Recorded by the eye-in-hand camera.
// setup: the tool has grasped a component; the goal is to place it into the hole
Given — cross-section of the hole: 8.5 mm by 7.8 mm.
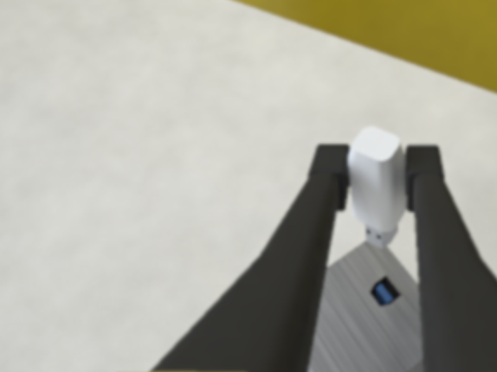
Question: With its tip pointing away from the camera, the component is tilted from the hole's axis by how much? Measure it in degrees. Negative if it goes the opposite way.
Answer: -2.4
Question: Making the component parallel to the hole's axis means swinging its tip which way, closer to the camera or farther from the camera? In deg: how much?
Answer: 2.4° farther
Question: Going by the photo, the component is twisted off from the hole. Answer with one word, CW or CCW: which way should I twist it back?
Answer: CW
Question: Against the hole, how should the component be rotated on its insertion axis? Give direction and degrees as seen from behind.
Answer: Clockwise 23.2°
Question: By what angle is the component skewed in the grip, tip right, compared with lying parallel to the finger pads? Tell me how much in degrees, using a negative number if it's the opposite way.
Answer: 1.2
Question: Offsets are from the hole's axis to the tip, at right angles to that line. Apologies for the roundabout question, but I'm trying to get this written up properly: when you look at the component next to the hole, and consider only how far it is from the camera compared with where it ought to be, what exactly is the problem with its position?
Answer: It's too far from the camera
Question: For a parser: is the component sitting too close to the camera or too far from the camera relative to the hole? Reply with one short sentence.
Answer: It is too far from the camera.
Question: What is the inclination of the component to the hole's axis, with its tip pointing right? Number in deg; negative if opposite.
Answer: 0.5
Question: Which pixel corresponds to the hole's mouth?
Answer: (384, 292)
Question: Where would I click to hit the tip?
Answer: (380, 235)
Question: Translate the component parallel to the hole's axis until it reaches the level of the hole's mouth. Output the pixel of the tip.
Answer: (382, 284)
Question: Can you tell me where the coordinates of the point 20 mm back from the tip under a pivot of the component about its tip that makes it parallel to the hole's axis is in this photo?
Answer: (379, 196)
